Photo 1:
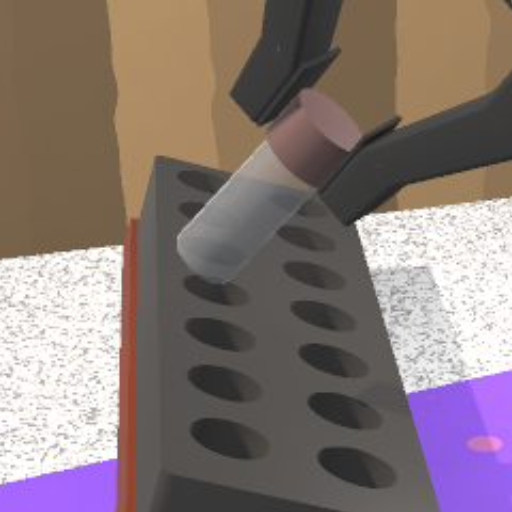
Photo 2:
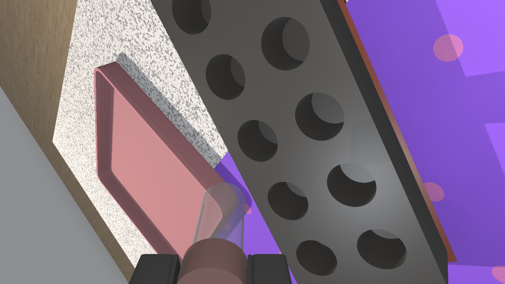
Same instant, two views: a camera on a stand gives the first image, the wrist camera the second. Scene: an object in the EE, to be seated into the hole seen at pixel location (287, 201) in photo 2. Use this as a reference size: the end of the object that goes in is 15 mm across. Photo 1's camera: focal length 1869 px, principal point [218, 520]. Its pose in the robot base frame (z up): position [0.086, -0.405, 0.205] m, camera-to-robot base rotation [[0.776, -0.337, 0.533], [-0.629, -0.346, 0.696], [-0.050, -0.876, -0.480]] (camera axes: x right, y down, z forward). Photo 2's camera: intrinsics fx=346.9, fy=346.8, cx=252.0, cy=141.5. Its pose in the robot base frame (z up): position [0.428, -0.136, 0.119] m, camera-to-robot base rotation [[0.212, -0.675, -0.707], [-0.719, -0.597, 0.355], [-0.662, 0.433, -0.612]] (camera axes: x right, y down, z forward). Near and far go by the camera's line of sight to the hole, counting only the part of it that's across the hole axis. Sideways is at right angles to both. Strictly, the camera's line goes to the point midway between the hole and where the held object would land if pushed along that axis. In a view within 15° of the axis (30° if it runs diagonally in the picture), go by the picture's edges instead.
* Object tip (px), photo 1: [201, 260]
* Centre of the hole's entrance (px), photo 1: [225, 383]
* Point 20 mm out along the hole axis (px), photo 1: [249, 300]
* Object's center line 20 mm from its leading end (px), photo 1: [258, 199]
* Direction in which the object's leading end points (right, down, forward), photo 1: [-0.62, 0.58, 0.53]
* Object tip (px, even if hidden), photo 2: [224, 199]
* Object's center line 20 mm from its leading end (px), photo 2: [219, 233]
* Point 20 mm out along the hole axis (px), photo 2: [266, 229]
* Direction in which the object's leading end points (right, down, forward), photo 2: [0.00, -0.39, 0.92]
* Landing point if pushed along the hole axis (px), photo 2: [250, 174]
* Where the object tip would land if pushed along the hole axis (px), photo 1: [177, 344]

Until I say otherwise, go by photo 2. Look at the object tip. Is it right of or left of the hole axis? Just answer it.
Left

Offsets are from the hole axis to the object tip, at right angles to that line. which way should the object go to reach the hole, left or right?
right

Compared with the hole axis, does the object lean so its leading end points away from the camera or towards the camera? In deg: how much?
16° away

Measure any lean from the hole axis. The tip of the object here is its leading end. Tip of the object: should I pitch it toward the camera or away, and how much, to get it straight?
Toward, 16°

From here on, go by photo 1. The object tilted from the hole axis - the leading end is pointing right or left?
Left

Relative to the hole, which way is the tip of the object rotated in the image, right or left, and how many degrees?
Left, 25 degrees
